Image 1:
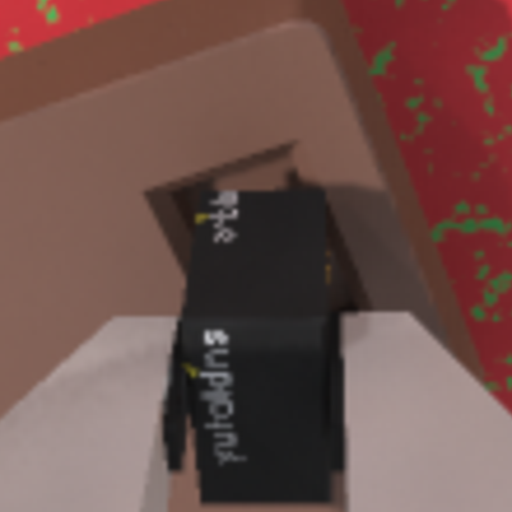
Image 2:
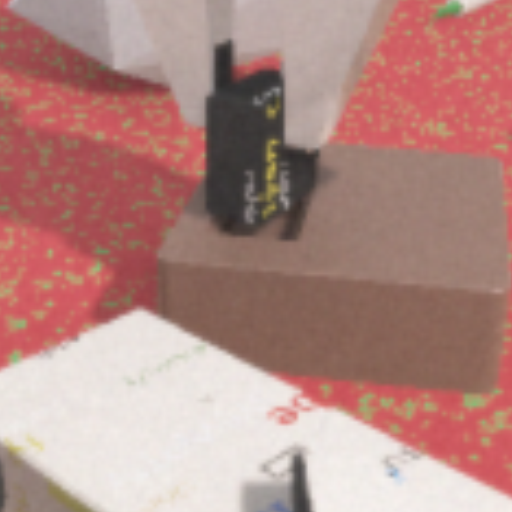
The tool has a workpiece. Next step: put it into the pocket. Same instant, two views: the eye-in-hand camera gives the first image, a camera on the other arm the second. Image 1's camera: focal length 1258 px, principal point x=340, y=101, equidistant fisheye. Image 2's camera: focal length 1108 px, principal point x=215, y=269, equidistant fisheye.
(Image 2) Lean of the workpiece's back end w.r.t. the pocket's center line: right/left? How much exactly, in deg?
0°
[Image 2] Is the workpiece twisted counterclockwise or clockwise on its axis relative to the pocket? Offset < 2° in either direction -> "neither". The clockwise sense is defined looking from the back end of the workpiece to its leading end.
clockwise
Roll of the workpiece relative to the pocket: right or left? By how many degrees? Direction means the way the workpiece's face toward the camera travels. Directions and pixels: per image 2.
left, 19°
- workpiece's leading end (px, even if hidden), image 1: x=268, y=278
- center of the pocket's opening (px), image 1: x=268, y=270
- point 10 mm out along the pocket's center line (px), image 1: x=265, y=325
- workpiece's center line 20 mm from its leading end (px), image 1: x=261, y=398
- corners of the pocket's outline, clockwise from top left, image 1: x=167, y=201, x=289, y=161, x=364, y=333, x=250, y=367
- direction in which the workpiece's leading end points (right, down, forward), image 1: [-0.02, -0.43, 0.90]
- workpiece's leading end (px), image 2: x=262, y=200
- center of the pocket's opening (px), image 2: x=262, y=208
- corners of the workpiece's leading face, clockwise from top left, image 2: x=209, y=213, x=262, y=177, x=313, y=189, x=262, y=226
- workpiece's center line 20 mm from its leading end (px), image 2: x=264, y=101
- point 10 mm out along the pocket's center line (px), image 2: x=263, y=159
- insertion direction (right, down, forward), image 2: [0.00, 0.89, 0.45]
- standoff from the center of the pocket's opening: 1.6 mm
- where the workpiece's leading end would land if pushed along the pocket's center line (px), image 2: x=262, y=208
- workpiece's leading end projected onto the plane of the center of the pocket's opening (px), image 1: x=268, y=270
